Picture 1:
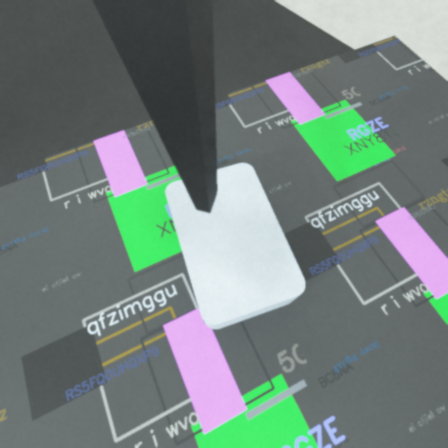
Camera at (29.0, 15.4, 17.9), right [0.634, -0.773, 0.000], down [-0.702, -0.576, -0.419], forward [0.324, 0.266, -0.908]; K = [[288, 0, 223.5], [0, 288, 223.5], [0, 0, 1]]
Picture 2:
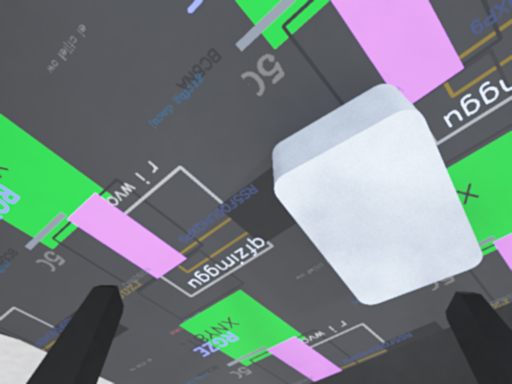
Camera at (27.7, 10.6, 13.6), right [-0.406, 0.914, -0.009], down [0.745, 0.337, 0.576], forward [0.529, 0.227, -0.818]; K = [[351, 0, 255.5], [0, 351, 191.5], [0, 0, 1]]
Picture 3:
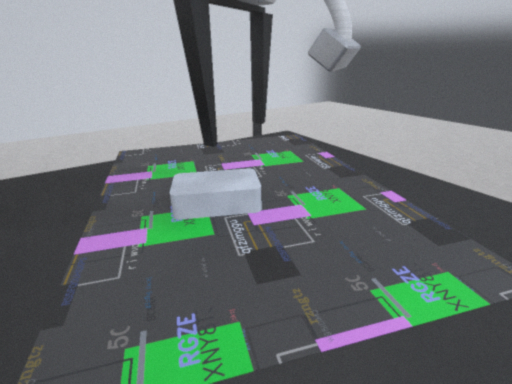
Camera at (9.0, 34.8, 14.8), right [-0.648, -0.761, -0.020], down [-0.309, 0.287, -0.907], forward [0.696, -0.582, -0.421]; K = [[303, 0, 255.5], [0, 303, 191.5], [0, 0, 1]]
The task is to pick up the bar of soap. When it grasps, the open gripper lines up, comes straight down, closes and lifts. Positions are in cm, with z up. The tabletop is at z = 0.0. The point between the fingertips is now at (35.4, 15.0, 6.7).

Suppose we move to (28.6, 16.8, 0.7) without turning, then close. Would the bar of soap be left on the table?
Yes.

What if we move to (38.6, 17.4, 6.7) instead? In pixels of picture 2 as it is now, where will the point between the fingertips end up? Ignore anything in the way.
(303, 366)

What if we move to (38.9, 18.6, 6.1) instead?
(326, 364)

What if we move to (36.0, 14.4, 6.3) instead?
(259, 294)

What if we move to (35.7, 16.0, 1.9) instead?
(296, 216)

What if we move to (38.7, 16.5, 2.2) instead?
(276, 269)

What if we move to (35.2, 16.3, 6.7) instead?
(327, 305)
